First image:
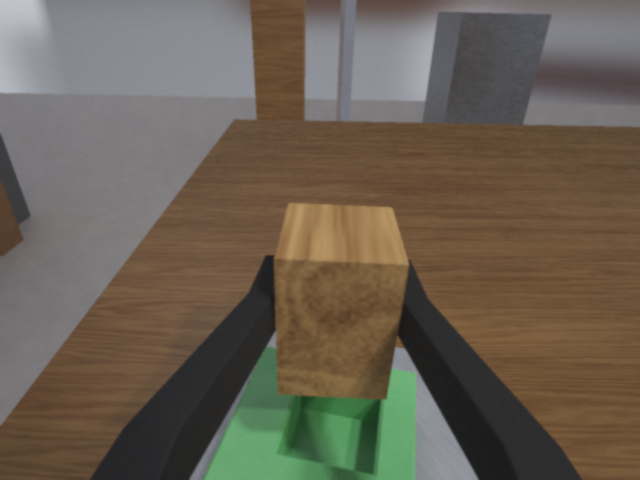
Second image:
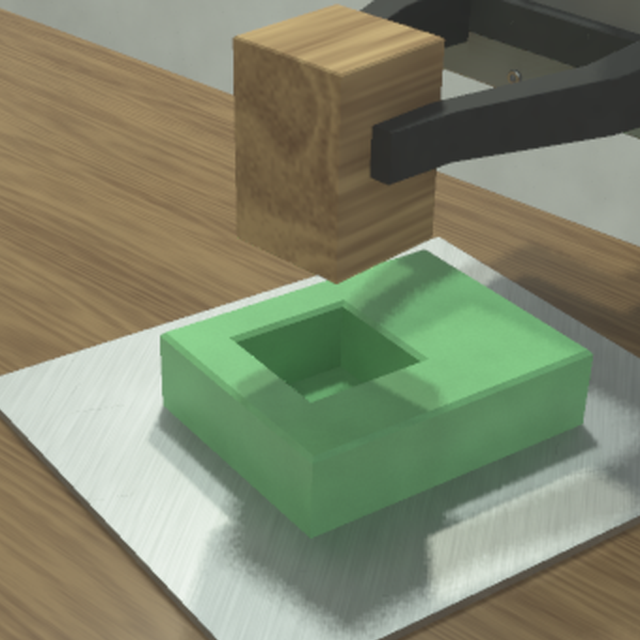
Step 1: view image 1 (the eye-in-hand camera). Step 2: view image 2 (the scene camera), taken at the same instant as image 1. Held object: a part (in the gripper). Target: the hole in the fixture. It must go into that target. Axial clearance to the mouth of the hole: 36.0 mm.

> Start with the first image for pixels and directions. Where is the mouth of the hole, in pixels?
[333, 419]
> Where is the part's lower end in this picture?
[332, 357]
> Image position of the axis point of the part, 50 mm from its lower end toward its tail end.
[339, 247]
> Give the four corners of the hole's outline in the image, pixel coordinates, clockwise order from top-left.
[301, 376], [382, 391], [373, 472], [276, 450]
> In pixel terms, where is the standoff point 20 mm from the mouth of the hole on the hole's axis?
[335, 387]
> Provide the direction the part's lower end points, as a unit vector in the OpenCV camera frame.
[-0.03, 0.87, 0.49]
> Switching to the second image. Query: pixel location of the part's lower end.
[334, 239]
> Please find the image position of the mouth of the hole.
[328, 348]
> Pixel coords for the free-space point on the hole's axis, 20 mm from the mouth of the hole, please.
[329, 287]
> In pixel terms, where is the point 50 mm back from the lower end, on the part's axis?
[338, 63]
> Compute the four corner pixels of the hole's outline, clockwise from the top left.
[235, 338], [342, 302], [422, 358], [311, 398]
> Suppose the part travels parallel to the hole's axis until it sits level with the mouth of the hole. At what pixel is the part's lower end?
[331, 351]
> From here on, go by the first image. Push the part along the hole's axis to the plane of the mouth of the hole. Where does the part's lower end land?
[329, 417]
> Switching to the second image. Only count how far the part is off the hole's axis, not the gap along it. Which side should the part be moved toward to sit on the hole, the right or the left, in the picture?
left
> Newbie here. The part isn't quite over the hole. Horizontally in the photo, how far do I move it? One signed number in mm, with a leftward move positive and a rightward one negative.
+0.9 mm
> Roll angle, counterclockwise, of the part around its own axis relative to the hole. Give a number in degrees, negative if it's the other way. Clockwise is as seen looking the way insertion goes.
10
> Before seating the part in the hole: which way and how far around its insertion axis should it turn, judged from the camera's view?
clockwise 10°
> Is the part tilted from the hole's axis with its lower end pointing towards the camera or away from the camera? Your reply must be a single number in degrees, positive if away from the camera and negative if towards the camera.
0
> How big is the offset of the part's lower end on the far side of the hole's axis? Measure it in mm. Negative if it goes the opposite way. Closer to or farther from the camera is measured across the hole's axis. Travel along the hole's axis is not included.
-1.6
